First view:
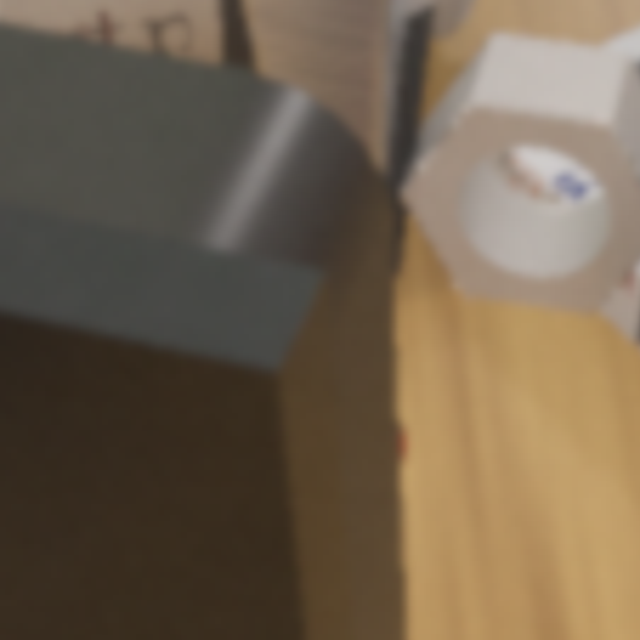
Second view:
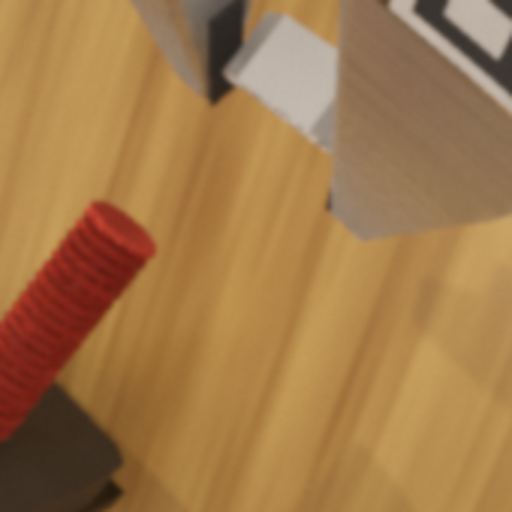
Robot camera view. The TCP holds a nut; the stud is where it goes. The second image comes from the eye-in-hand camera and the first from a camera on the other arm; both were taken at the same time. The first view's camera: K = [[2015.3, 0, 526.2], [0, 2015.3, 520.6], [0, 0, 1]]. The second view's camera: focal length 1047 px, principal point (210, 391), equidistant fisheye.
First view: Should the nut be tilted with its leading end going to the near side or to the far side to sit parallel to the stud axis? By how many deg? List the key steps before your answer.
Leading end at (533, 214)
10 mm back along its center line: (553, 144)
If it were straight, that would be at (565, 135)
The difference has a component of 11.9 px to the far side
At about 9.04 px/mm, that's 11.9 / 9.04 = 1.3 mm
Its tail end leans asin(1.3 / 10) = 7° that way, so its leading end points to the near side
=> far side, 7°
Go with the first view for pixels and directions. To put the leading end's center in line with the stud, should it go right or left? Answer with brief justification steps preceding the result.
Leading end at (533, 214), stud at (334, 423)
Gap along the axis ≈ 25.5 mm
Pushed straight on, it lands at (441, 444)
Its miss has a component of 106.8 px right
Scale that way ≈ 13.78 px/mm
Offset = 106.8 / 13.78 = 7.8 mm
=> left
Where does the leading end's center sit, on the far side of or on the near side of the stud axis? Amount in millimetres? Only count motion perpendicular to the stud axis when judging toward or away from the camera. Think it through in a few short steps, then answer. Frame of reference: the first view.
The first view: leading end at (533, 214), stud at (334, 423)
The second view: leading end at (287, 120), stud at (125, 225)
Let g be the gap along the axis, d the offset away from the first view's camera, and s the offset to the right in the first view
s ≈ 7.8 mm
In the first view it looks 21.8 mm out along the axis: 0.79 g - 0.62 d + 0.02 s = 21.8
In the second view it looks 23.7 mm out along the axis: 0.96 g + 0.28 d - 0.01 s = 23.7
Solving: g = 25.5 mm, d = -2.4 mm
=> near side, 2.4 mm
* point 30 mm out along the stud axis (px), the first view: (451, 161)
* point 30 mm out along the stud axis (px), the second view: (264, 55)
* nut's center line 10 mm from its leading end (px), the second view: (333, 59)
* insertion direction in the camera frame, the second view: [-0.62, 0.70, 0.34]
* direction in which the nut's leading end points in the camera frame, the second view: [-0.59, 0.78, 0.23]
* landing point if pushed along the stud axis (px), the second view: (165, 265)
